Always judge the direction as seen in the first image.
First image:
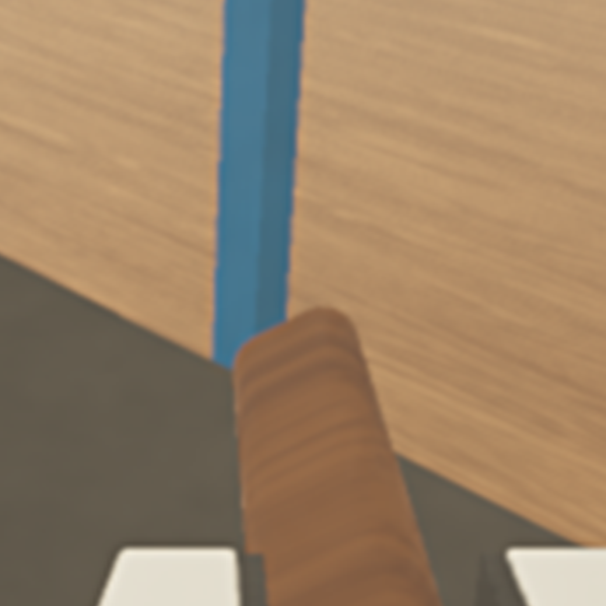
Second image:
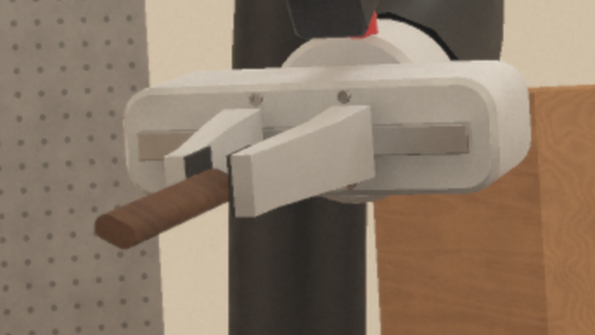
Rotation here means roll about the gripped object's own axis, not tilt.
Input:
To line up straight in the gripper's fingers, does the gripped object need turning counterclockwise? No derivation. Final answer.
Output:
No
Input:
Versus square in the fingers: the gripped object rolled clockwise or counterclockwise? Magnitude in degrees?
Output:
Counterclockwise, 28°
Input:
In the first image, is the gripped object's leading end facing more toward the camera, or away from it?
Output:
Away
